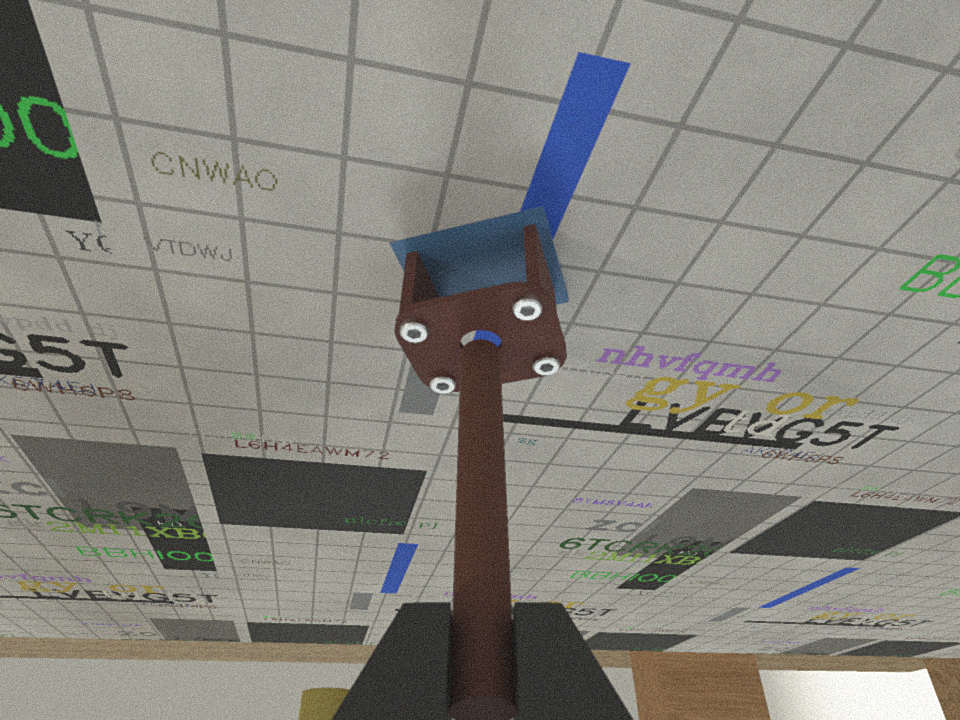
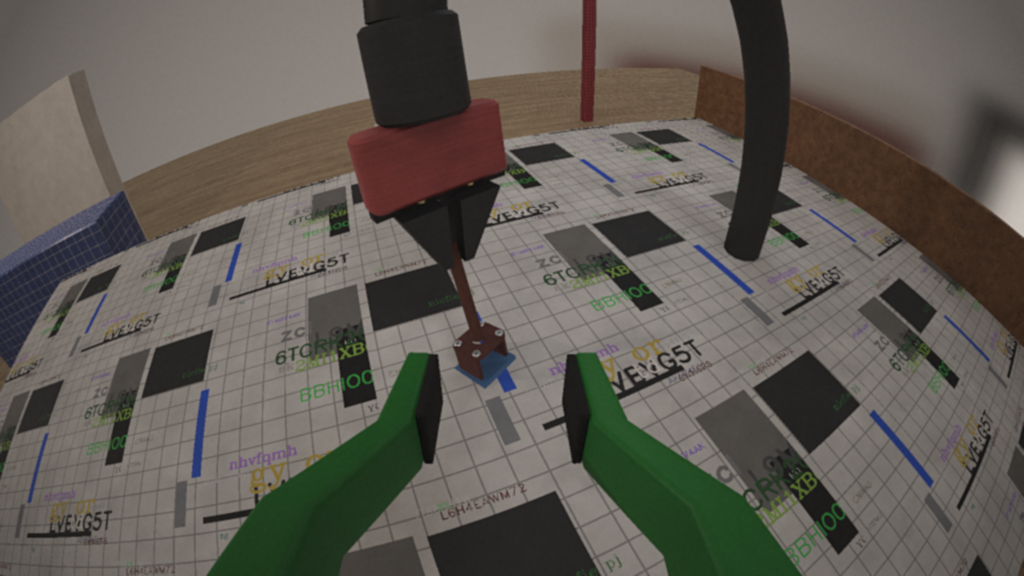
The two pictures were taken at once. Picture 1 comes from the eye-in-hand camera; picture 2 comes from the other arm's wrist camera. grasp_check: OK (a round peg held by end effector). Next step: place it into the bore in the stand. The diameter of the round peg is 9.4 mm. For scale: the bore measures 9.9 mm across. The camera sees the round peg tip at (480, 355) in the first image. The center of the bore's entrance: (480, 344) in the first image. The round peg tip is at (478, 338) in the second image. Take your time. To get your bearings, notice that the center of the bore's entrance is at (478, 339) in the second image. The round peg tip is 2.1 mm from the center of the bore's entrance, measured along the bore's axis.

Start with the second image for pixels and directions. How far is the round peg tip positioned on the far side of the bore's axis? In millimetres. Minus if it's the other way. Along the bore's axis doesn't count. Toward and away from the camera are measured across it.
-1.2
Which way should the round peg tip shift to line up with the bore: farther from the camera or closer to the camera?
Farther
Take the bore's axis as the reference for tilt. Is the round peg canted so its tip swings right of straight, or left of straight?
Right
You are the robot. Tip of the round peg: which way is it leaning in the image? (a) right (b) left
a
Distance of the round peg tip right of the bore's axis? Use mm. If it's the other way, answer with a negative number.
+0.4
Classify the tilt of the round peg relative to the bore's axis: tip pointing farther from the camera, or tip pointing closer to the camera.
Closer
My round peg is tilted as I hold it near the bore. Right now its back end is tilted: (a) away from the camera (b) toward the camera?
a
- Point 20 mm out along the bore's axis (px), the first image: (480, 413)
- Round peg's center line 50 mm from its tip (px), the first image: (481, 531)
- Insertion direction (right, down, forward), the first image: [0.01, -0.76, 0.65]
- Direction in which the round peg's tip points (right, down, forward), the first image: [-0.01, -0.63, 0.78]
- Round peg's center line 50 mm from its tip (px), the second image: (461, 281)
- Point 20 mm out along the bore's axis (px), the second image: (473, 320)
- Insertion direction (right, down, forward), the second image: [0.12, 0.80, 0.59]
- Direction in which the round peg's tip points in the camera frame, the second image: [0.21, 0.87, 0.44]
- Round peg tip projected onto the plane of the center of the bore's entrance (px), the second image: (479, 340)
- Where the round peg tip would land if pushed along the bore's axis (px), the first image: (480, 348)
